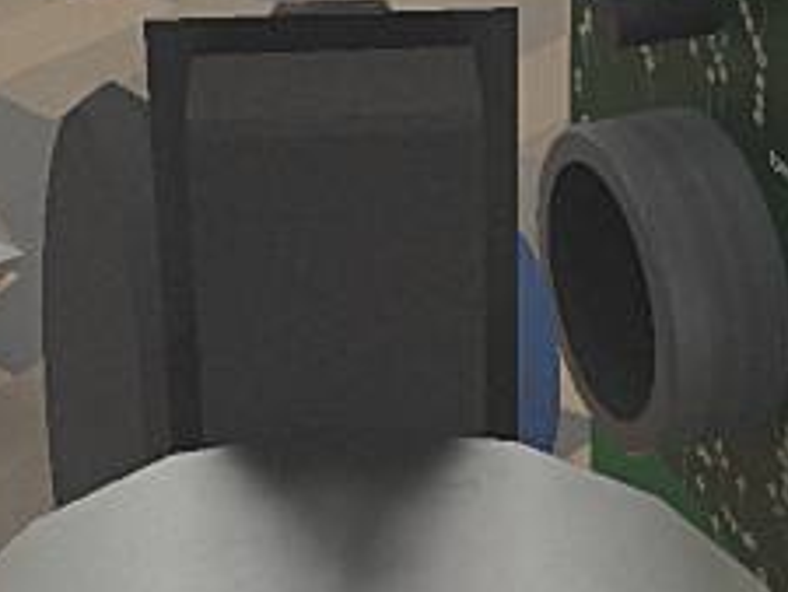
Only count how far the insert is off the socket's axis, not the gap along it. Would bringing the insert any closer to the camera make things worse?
Yes

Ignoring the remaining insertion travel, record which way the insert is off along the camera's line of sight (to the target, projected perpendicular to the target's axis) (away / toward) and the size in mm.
Toward, 4.6 mm

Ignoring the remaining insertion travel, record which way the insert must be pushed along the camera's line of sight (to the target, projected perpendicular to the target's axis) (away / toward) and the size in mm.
Away, 4.6 mm

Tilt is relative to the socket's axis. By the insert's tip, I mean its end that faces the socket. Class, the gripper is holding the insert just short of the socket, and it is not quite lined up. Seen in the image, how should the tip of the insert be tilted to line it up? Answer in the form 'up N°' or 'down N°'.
up 5°

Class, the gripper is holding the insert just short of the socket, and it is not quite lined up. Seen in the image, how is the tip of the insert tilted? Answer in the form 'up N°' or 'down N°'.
down 5°

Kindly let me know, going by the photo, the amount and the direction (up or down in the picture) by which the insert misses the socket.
Down, 2.6 mm

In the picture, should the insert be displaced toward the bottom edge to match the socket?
No

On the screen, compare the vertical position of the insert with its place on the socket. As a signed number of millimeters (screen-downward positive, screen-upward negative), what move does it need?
-2.6 mm

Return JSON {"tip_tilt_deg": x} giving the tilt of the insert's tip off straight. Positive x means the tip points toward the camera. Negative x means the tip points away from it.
{"tip_tilt_deg": -3}
